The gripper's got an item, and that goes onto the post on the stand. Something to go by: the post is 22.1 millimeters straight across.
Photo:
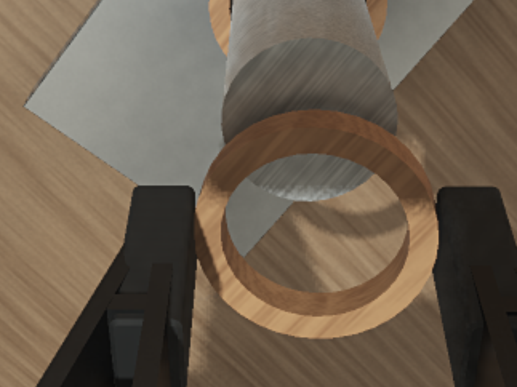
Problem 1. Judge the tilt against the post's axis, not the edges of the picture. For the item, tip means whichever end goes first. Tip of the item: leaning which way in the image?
Right
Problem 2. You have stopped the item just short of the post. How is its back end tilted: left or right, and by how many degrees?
Left, 5°
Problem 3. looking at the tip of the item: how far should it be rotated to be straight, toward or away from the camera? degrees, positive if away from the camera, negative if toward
+2°
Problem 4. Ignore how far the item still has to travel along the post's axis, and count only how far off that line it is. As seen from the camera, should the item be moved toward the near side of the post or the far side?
near
